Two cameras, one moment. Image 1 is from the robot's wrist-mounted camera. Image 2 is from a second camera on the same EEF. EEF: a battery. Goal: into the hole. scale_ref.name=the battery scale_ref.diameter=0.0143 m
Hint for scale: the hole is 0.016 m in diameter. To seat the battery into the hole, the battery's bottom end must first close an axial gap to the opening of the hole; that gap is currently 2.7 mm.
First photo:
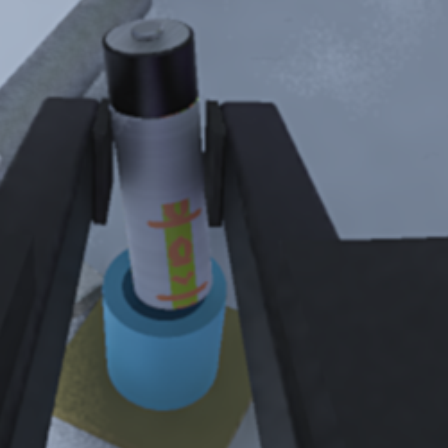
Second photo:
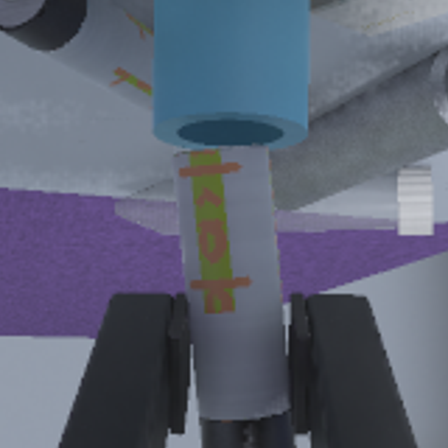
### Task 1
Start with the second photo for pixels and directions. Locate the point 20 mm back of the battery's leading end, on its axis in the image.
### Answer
(232, 283)

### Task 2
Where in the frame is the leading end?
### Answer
(219, 148)

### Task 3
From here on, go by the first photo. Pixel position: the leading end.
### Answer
(173, 284)

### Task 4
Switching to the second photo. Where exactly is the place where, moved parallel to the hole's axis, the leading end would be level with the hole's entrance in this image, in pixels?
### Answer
(219, 131)

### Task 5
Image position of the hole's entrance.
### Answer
(230, 133)

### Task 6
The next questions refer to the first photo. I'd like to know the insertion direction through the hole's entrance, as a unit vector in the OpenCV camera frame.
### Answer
[-0.04, 0.82, 0.56]

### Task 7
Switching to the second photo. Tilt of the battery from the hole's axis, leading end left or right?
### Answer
Left

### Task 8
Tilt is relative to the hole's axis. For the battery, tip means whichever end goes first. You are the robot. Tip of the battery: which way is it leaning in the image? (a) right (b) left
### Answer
b

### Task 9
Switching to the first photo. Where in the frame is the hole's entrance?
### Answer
(164, 286)

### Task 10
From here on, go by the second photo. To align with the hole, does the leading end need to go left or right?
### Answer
Right

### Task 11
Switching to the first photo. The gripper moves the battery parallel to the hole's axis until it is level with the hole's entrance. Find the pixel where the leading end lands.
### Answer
(173, 292)

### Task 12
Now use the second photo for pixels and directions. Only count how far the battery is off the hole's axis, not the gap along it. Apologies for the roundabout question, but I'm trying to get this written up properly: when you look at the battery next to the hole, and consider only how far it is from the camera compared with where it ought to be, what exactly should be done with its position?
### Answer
Move it farther from the camera

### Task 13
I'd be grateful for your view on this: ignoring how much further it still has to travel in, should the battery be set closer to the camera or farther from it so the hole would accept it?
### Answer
farther

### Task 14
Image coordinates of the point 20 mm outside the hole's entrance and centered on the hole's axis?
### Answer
(229, 267)

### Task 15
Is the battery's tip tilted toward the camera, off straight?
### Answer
Yes.

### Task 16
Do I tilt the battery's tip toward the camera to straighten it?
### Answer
No.

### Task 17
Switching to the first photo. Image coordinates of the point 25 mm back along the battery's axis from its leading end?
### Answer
(161, 171)

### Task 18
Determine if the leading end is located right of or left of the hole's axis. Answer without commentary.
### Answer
Right

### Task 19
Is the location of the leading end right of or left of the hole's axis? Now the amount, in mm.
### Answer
1.6 mm right

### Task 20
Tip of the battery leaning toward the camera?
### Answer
Yes
